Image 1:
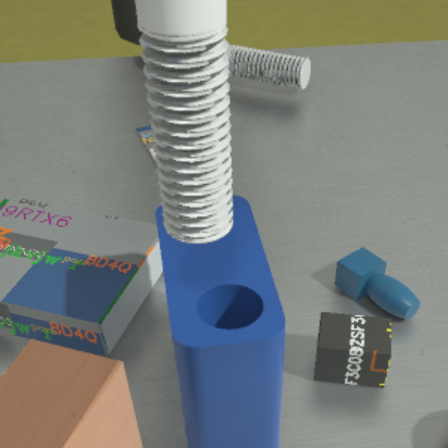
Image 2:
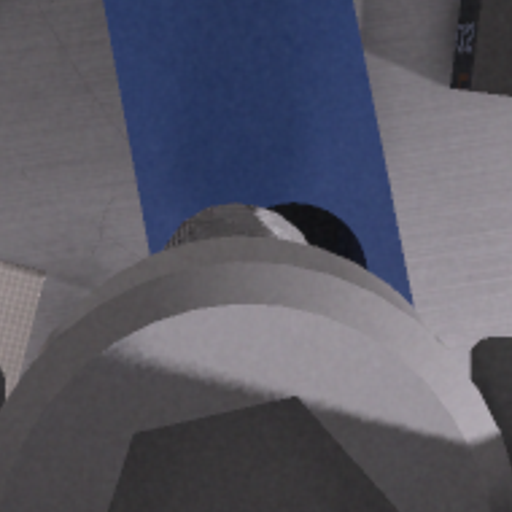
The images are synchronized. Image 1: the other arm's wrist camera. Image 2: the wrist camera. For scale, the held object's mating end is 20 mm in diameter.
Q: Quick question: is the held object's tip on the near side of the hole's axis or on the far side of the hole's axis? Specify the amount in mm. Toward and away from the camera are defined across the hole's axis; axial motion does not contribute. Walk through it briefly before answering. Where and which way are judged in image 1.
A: Leading end at [198, 224], hole at [230, 306]
Gap along the axis ≈ 28.1 mm
Pushed straight in, it lands at [204, 298]
Its miss has a component of 8.6 px to the far side
Scale that way ≈ 2.14 px/mm
Offset = 8.6 / 2.14 = 4.0 mm
=> far side, 4.0 mm
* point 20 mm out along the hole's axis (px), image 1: [227, 254]
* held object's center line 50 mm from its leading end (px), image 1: [183, 36]
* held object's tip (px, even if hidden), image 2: [237, 283]
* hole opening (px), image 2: [293, 278]
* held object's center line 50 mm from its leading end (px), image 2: [239, 362]
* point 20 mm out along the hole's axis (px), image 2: [300, 300]
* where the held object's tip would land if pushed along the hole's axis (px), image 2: [236, 254]
